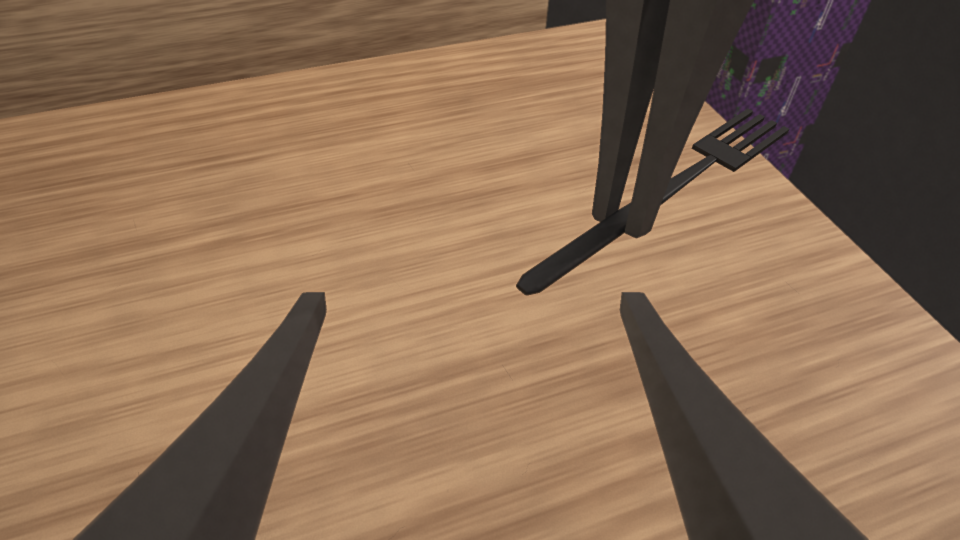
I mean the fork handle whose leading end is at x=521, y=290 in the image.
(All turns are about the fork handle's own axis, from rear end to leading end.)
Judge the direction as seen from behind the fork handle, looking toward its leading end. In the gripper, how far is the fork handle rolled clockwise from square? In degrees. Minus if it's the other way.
-9
